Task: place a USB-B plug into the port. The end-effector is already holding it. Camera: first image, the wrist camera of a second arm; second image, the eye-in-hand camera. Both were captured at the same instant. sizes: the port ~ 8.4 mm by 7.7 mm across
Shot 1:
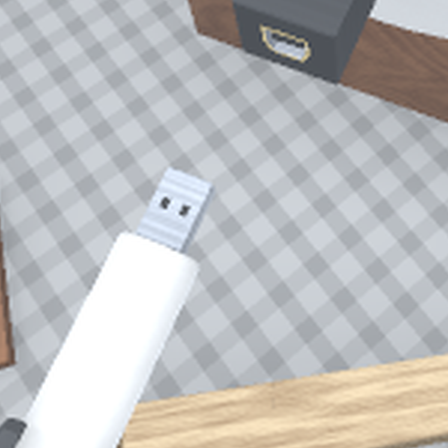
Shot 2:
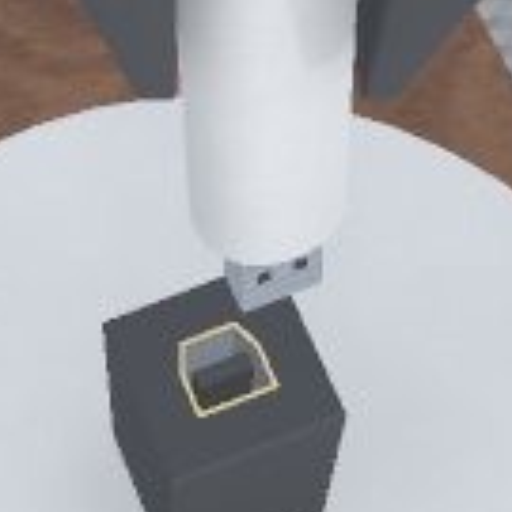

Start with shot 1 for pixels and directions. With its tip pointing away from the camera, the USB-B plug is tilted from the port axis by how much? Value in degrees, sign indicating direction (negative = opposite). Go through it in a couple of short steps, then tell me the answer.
If it were straight, the USB-B plug would be seen about 75° from end-on
It's seen about 81° from end-on
Its back end leans 81 - 75 = 6° away from the camera, so its tip points toward the camera
Answer: -6
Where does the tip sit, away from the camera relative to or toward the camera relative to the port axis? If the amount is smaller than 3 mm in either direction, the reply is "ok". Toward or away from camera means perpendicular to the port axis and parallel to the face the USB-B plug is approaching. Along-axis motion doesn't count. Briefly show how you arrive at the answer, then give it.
Shot 1: tip at [194, 179], port at [285, 45]
Shot 2: tip at [266, 267], port at [223, 367]
Let g be the gap along the axis, d the offset away from shot 1's camera, and s the offset to the right in shot 1
s ≈ -3.4 mm
In shot 1 it looks 27.0 mm out along the axis: 0.91 g + 0.41 d = 27.0
In shot 2 it looks 9.6 mm out along the axis: 0.33 g + 0.93 d - 0.16 s = 9.6
Solving: g = 30.1 mm, d = -0.9 mm
Answer: ok
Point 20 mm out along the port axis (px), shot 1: [238, 138]
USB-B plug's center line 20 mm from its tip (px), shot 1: [138, 296]
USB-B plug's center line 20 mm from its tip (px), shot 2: [266, 157]
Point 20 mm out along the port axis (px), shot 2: [227, 300]
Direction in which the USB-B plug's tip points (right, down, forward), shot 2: [0.05, 0.54, 0.84]
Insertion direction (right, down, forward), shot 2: [0.01, 0.45, 0.89]
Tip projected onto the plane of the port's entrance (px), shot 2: [255, 372]
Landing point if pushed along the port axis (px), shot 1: [270, 35]
